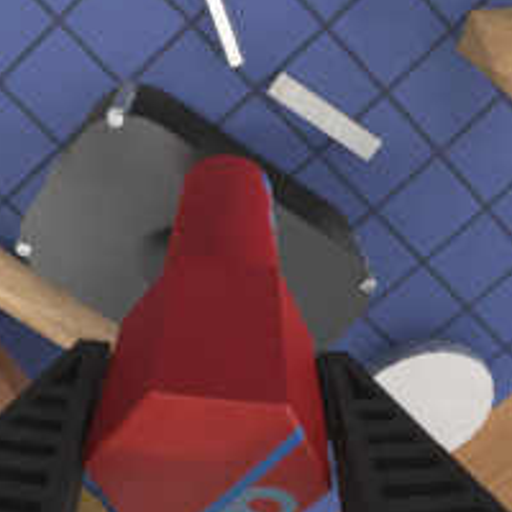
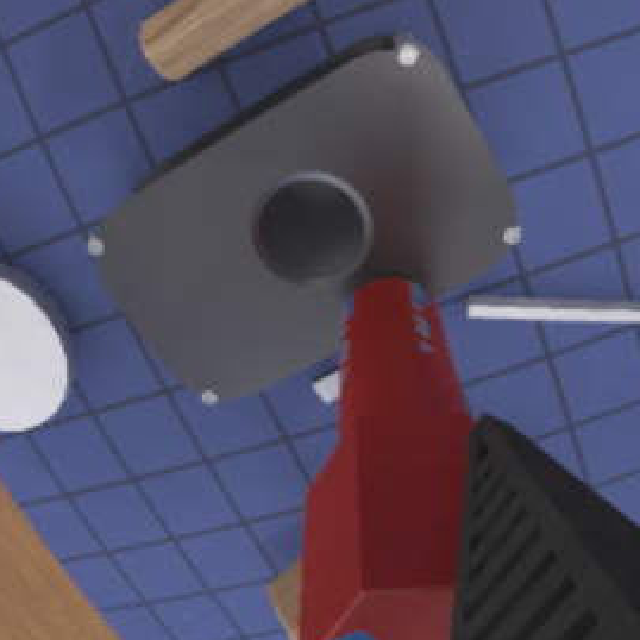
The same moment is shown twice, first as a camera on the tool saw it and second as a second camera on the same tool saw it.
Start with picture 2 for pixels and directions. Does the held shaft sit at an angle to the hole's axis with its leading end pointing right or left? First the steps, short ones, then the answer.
Leading end at [389, 321]
50 mm back along its center line: [404, 437]
If it were straight, that would be at [395, 445]
The difference has a component of 8.8 px right
At about 5.46 px/mm, that's 8.8 / 5.46 = 1.6 mm
Its back end leans asin(1.6 / 50) = 2° that way, so its leading end points left
Answer: left
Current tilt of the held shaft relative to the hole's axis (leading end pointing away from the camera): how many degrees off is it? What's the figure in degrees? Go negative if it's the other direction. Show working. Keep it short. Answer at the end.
If it were straight, the held shaft would be seen about 27° from end-on
It's seen about 26° from end-on
Its back end leans 27 - 26 = 1° toward the camera, so its leading end points away from the camera
Answer: 1
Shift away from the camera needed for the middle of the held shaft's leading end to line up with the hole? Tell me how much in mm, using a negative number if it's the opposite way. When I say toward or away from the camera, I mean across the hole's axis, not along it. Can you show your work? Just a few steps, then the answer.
Picture 2: leading end at [389, 321], hole at [311, 231]
Picture 1: leading end at [226, 194], hole at [184, 264]
Let g be the gap along the axis, d the offset away from picture 2's camera, and s the offset to the right in picture 2
s ≈ 20.2 mm
In picture 2 it looks 17.3 mm out along the axis: 0.36 g + 0.92 d - 0.14 s = 17.3
In picture 1 it looks -19.5 mm out along the axis: 0.49 g - 0.34 d - 0.8 s = -19.5
Solving: g = 6.6 mm, d = 19.3 mm
Answer: -19.3
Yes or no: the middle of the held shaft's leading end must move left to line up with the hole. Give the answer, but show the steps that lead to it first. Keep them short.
Leading end at [389, 321], hole at [311, 231]
Gap along the axis ≈ 6.5 mm
Pushed straight in, it lands at [389, 309]
Its miss has a component of 83.4 px right
Scale that way ≈ 4.13 px/mm
Offset = 83.4 / 4.13 = 20.2 mm
Answer: yes
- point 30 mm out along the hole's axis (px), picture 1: [180, 322]
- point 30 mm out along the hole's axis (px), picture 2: [300, 283]
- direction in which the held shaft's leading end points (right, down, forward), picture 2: [-0.08, -0.27, 0.96]
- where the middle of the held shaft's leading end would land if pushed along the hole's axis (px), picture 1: [225, 184]
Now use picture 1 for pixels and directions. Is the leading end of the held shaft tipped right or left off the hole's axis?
right
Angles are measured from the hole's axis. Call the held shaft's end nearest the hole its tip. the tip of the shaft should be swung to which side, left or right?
left
